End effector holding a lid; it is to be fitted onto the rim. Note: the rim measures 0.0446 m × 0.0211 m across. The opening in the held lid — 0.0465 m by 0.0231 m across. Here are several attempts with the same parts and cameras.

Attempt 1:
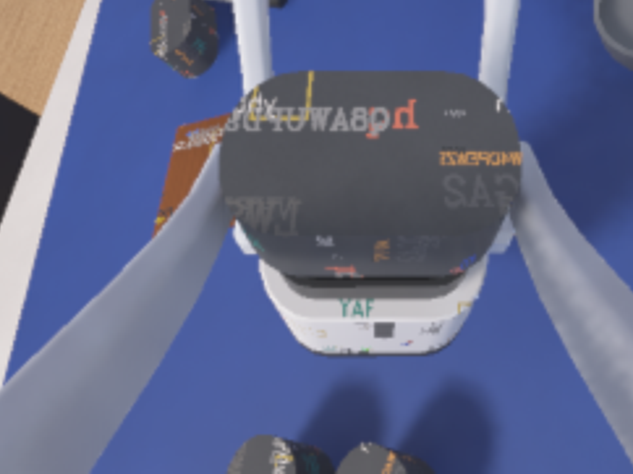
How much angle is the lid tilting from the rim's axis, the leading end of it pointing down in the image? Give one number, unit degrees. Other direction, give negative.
0
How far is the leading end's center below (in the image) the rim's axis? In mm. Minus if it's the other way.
0.0
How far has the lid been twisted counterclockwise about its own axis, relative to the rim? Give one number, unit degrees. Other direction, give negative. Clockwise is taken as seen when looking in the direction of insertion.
0
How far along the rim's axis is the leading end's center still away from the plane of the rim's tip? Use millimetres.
Hard to tell from nearly end-on: roughly 20 to 37 mm. A side view would help.

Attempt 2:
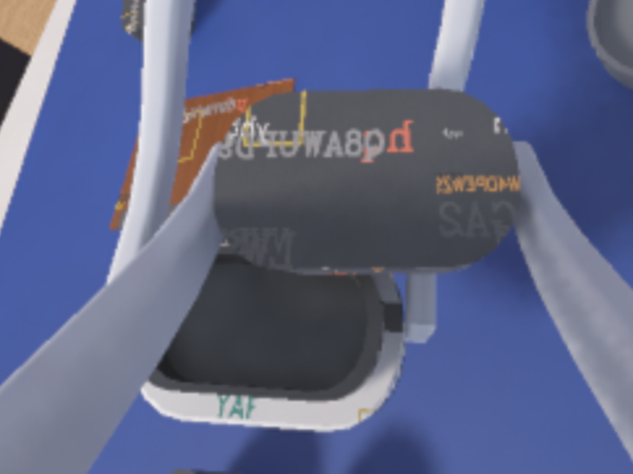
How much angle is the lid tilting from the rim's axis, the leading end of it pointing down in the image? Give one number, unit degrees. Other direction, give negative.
-5
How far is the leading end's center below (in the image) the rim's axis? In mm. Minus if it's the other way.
-19.2
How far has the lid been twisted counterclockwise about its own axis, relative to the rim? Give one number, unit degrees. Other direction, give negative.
3
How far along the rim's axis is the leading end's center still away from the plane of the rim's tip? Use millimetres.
Hard to tell from nearly end-on: roughly 0 to 15 mm. A side view would help.

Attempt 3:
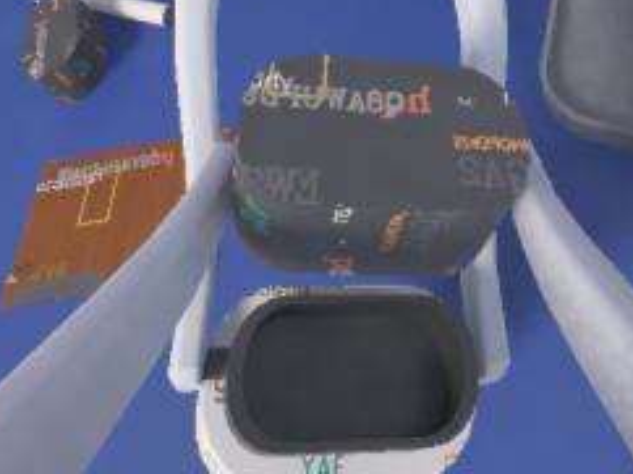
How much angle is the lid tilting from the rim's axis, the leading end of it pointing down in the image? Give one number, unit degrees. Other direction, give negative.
7
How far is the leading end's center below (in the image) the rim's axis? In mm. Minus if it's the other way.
-24.0
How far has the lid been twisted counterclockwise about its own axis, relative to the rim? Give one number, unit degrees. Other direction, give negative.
-2
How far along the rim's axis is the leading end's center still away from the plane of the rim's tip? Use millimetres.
Hard to tell from nearly end-on: roughly 7 to 23 mm. A side view would help.

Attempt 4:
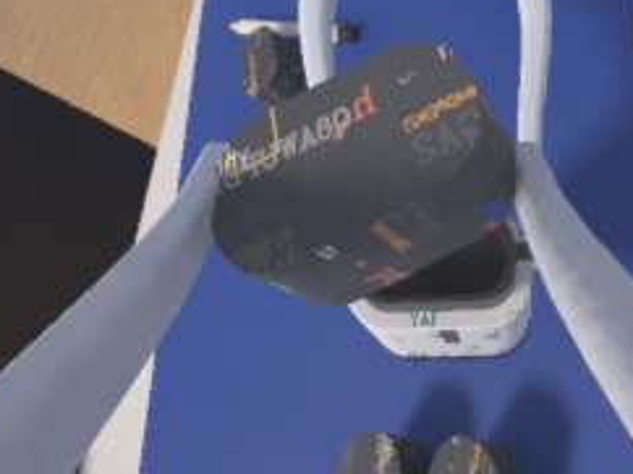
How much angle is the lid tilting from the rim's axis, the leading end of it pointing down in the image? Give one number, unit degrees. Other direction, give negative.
1
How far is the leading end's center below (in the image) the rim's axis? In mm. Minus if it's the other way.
3.9
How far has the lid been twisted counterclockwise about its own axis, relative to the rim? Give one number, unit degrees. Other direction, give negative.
18
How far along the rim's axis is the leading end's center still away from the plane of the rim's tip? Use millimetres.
Hard to tell from nearly end-on: roughly 57 to 78 mm. A side view would help.

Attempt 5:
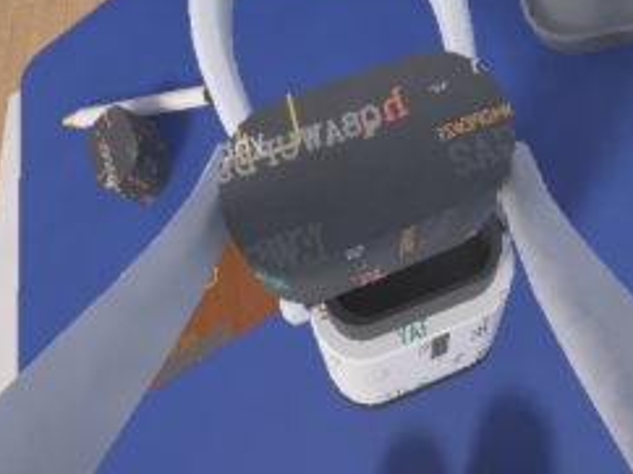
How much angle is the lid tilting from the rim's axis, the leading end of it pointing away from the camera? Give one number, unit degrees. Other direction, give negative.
5
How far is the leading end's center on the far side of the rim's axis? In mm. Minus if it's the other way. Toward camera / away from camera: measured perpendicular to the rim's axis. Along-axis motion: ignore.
-2.4
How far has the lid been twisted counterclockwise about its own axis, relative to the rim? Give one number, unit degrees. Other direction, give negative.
1
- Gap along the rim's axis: 39.0 mm

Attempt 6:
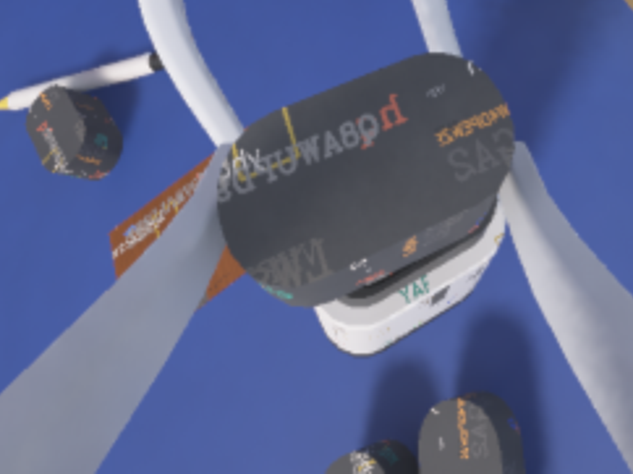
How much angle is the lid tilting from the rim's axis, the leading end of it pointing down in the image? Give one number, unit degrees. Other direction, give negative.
-3
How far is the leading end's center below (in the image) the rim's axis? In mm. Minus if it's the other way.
4.0
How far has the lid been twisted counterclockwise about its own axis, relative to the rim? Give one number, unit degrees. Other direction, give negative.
-4
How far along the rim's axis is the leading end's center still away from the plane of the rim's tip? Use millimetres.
Hard to tell from nearly end-on: roughly 27 to 45 mm. A side view would help.

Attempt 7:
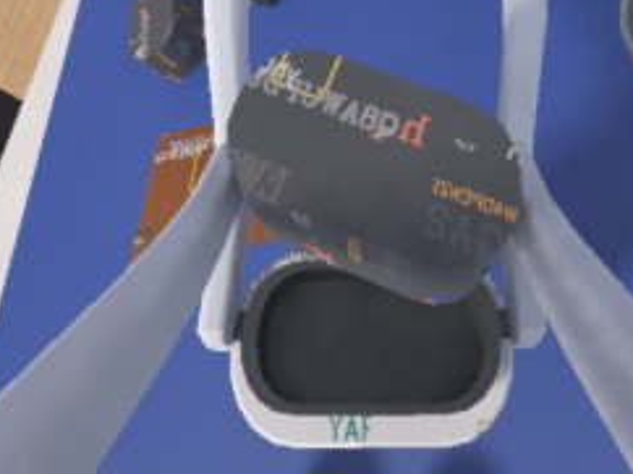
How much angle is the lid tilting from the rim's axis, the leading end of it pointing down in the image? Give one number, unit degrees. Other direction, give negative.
2
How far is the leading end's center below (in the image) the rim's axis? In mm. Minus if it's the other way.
-20.7
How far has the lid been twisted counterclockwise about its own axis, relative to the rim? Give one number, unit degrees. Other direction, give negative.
-20
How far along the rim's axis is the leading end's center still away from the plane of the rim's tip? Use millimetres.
Hard to tell from nearly end-on: roughly 0 to 13 mm. A side view would help.

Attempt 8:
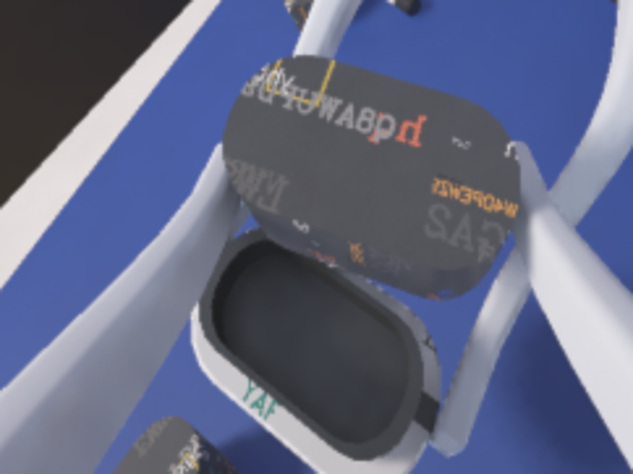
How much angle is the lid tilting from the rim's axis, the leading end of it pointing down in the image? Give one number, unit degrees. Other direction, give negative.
-1
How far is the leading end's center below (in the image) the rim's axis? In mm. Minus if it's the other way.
-19.7
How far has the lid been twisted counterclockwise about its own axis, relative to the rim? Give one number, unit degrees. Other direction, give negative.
13
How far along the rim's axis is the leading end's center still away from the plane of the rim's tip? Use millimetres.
Hard to tell from nearly end-on: roughly 8 to 24 mm. A side view would help.
